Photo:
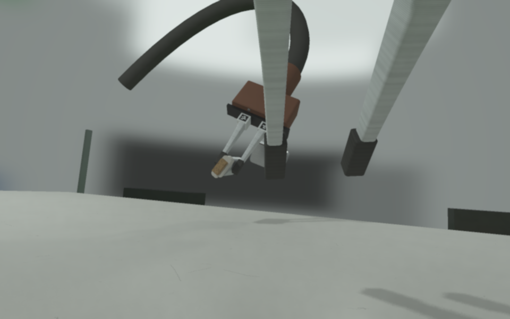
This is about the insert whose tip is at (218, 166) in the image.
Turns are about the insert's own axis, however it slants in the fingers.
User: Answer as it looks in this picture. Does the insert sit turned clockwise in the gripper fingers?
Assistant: yes
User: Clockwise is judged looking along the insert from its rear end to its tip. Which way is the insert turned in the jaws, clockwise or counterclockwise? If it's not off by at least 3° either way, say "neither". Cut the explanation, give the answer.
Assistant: counterclockwise
